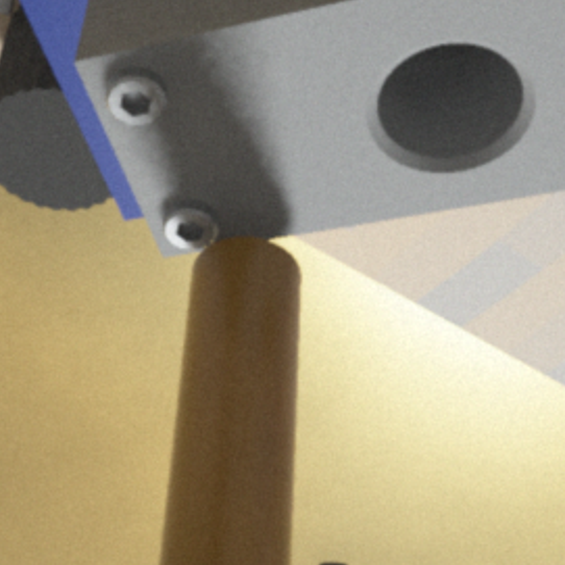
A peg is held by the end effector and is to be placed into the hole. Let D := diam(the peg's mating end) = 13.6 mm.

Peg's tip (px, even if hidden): [247, 264]
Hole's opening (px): [449, 110]
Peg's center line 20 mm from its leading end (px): [237, 390]
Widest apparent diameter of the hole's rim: 148 px
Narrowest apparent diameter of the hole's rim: 113 px
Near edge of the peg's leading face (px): [245, 236]
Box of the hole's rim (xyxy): [377, 50, 524, 164]
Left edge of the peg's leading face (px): [208, 264]
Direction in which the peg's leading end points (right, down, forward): [0.09, -0.79, 0.60]
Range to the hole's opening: 14.1 cm
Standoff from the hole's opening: 3.2 mm
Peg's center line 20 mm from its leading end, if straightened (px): [237, 390]
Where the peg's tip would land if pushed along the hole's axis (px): [248, 246]
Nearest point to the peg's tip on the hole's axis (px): [451, 129]
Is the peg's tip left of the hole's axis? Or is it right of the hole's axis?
Left
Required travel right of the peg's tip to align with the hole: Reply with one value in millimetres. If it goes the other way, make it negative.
23.2
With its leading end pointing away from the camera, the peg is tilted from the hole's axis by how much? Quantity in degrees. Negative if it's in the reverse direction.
0
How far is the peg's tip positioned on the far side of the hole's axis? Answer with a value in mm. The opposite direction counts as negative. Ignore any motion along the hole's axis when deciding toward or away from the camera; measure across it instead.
20.5
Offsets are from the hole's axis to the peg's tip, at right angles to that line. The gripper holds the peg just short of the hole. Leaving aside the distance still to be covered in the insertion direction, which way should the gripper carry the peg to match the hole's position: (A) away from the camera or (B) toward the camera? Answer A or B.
B
